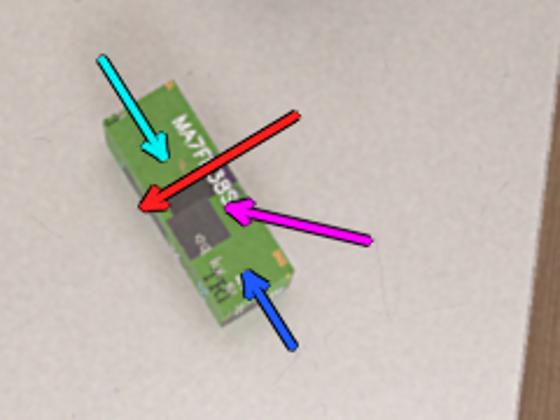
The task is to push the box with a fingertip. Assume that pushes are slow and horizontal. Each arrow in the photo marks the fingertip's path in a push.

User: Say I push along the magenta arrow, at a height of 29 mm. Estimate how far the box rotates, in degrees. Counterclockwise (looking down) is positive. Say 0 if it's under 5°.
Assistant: -17
